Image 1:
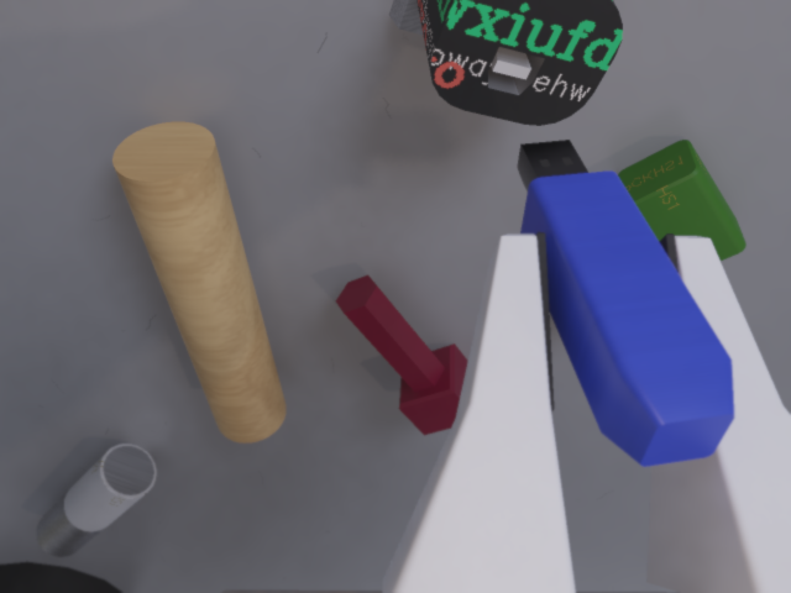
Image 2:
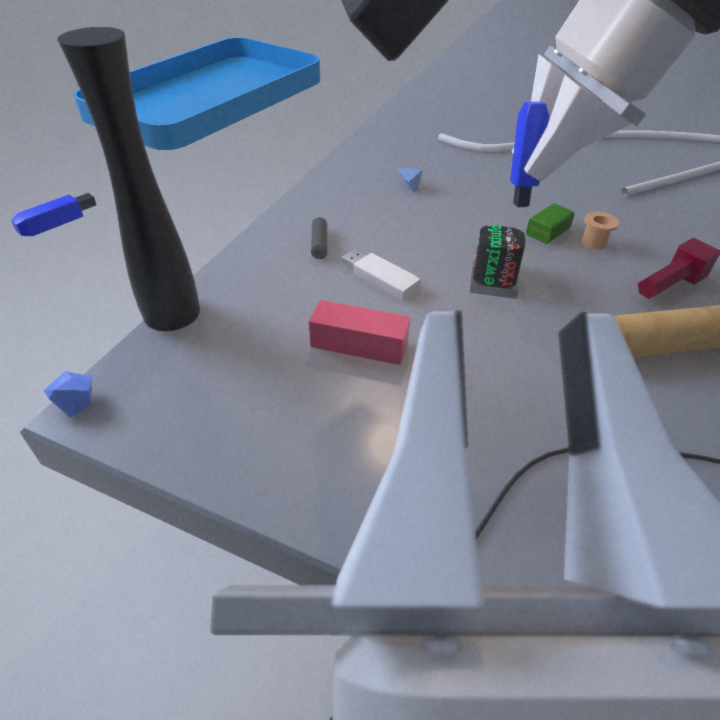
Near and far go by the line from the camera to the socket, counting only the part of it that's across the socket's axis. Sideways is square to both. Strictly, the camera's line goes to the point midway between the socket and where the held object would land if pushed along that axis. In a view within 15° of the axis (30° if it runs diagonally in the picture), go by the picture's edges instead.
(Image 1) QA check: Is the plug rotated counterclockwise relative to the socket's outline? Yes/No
Yes
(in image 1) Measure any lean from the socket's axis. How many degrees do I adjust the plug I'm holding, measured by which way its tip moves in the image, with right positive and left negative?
6.1°
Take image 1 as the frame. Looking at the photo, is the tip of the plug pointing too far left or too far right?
It's pointing too far left.
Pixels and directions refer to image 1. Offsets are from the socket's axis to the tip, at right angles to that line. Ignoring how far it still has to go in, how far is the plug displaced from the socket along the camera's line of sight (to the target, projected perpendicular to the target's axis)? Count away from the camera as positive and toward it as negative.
+4.4 mm
